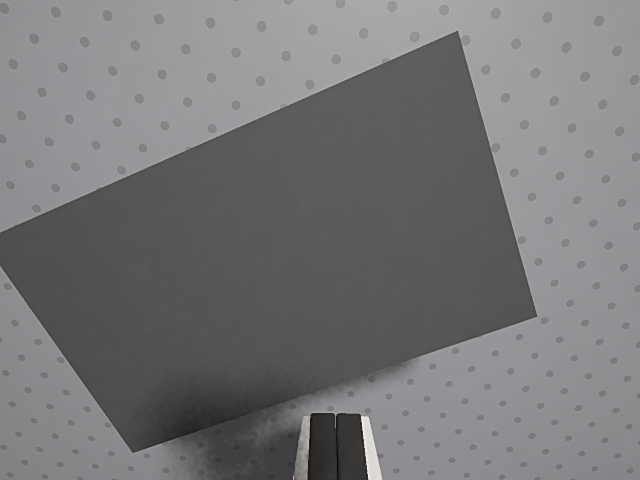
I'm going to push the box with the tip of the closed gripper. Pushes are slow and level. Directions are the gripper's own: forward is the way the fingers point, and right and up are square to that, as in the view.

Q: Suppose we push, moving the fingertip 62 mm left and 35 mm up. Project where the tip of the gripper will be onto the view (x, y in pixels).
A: (107, 338)

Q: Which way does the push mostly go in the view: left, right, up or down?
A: left

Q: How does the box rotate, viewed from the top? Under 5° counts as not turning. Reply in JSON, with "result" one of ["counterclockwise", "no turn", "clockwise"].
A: {"result": "clockwise"}
